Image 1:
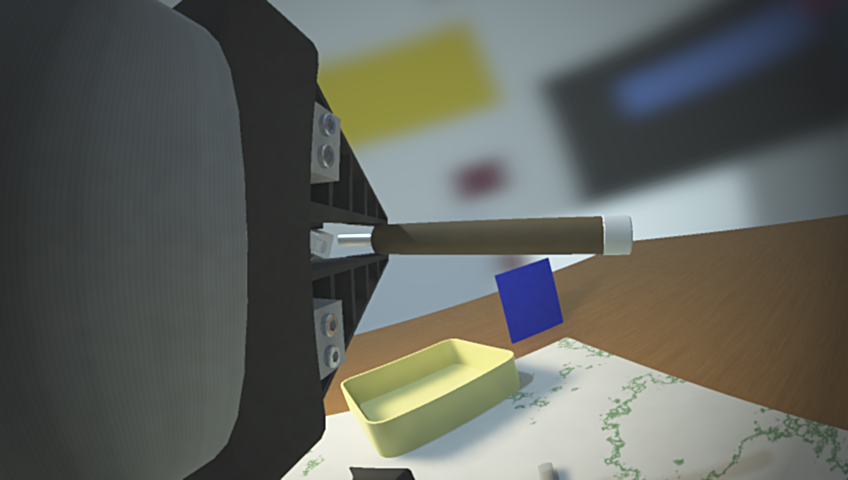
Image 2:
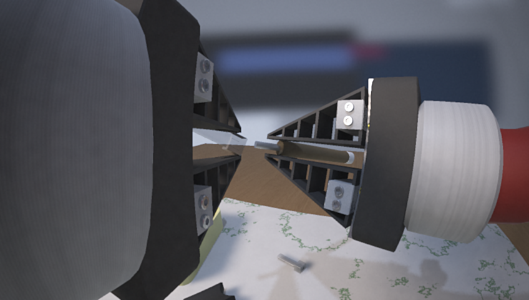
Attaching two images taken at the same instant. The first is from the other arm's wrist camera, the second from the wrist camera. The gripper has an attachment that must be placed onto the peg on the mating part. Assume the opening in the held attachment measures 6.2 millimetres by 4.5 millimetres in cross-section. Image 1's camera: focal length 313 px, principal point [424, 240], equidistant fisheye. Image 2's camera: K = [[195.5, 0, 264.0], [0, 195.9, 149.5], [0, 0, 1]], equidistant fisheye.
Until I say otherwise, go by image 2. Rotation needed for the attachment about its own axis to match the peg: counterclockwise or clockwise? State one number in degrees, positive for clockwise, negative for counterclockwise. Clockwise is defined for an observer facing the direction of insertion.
3
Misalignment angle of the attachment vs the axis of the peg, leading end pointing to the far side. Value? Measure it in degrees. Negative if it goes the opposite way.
0
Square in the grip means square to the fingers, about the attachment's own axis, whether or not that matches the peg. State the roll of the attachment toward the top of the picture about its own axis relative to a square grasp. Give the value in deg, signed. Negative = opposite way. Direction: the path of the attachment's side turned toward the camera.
0
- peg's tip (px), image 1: [340, 240]
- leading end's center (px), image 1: [323, 247]
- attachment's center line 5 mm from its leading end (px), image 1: [317, 244]
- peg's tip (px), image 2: [255, 144]
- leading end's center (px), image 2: [241, 147]
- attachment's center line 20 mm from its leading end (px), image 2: [218, 136]
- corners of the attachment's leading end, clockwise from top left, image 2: [241, 138], [248, 138], [241, 155], [235, 154]
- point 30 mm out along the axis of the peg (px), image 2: [219, 139]
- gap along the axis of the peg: 11.8 mm
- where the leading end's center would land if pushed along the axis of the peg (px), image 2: [254, 148]
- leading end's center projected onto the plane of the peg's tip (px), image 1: [340, 247]
